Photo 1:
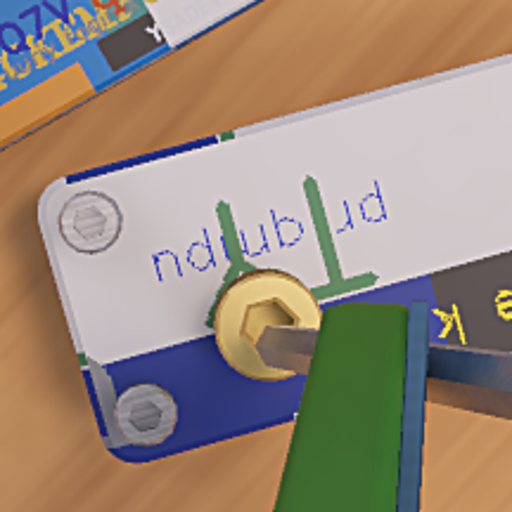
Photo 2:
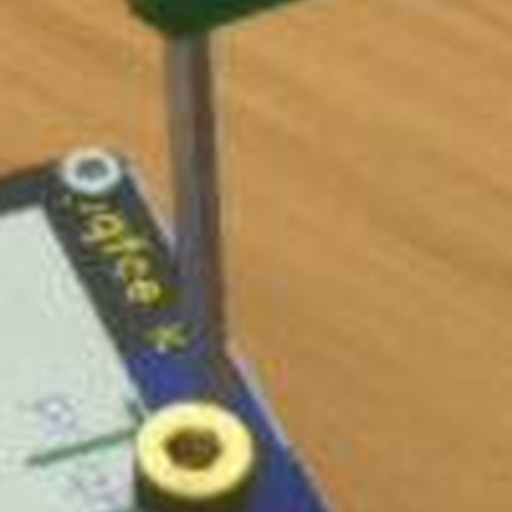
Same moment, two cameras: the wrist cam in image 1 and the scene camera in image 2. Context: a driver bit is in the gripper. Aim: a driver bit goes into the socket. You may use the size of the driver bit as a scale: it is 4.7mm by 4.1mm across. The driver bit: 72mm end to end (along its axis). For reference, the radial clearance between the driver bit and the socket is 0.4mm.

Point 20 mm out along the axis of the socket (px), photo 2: [204, 308]
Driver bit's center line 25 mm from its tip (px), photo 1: [353, 358]
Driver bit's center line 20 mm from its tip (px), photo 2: [196, 222]
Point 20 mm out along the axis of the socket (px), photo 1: [281, 352]
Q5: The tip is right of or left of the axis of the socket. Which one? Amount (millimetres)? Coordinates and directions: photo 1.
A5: 0.3 mm right
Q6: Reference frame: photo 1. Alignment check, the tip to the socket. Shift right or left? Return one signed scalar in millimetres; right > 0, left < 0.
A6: -0.3
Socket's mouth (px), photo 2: [193, 446]
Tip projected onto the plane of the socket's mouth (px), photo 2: [203, 444]
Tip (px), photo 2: [207, 394]
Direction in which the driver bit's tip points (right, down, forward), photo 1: [-0.27, 0.02, 0.96]
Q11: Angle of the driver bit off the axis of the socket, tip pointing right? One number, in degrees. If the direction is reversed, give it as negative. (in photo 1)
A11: -12.1
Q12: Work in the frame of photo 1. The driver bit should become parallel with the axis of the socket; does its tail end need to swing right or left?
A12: Left
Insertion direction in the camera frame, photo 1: [-0.07, -0.06, 1.00]
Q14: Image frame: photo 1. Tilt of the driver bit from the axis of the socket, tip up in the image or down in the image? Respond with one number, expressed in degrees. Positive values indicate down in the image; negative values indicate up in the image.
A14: 4.3
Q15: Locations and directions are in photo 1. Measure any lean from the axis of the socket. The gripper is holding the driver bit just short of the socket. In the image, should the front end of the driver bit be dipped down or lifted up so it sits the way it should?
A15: up
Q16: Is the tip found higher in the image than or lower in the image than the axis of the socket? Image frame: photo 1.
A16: Lower
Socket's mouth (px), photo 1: [269, 327]
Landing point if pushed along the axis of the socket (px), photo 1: [272, 336]
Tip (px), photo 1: [276, 345]
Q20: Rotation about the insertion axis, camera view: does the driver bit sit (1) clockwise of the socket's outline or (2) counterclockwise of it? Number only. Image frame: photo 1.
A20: 1
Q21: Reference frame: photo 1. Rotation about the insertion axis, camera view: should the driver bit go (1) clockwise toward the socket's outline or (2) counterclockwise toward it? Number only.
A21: 2
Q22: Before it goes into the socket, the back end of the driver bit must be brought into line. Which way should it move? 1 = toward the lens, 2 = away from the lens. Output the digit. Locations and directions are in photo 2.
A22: 1
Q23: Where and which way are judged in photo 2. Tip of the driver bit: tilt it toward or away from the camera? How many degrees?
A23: Away, 11.1°
